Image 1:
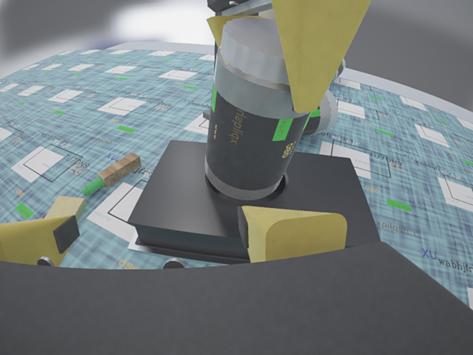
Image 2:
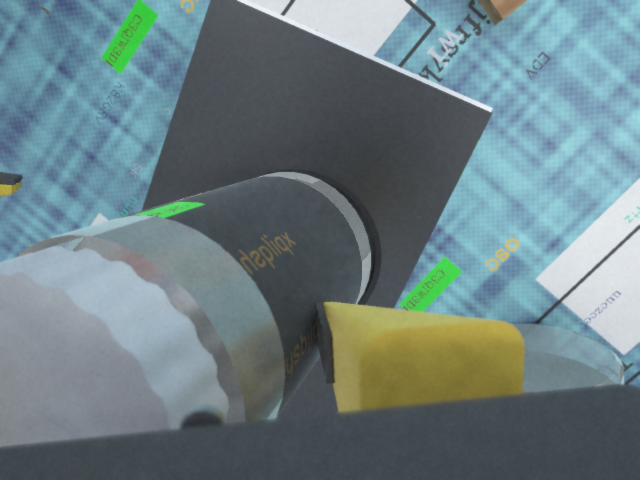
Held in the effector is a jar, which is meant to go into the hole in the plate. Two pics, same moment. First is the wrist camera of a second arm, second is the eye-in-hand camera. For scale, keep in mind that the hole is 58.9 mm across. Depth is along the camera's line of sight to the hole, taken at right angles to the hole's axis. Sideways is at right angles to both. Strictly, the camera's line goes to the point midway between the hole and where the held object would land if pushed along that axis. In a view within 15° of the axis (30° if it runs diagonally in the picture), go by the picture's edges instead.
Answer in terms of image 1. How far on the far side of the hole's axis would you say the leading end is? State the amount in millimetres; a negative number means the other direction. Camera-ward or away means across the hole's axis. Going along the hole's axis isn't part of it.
-1

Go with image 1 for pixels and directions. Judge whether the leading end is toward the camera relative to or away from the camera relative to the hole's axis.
toward

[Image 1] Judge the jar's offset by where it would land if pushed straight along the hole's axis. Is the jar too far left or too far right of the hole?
left

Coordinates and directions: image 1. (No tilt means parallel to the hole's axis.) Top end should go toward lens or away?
away

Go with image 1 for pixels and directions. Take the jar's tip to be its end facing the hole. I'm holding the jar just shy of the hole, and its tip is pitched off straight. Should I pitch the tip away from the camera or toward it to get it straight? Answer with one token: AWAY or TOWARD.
TOWARD

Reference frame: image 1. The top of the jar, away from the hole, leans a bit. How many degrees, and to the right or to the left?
7° to the right

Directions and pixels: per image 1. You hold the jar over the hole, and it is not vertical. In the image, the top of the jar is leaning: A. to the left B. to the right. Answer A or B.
B
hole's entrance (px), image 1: (247, 176)
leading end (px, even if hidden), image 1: (243, 168)
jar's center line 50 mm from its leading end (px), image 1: (257, 115)
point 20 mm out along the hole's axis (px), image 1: (249, 153)
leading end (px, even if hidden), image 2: (293, 252)
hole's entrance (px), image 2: (294, 256)
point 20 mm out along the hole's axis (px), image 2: (285, 272)
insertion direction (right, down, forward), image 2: [0.10, -0.23, 0.97]
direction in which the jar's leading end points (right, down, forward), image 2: [0.33, -0.25, 0.91]
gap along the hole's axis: 7 mm
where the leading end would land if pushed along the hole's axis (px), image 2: (296, 247)
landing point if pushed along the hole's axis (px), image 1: (242, 176)

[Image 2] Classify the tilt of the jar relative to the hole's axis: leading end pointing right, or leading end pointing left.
right

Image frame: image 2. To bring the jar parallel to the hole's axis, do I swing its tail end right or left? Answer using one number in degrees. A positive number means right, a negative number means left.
11
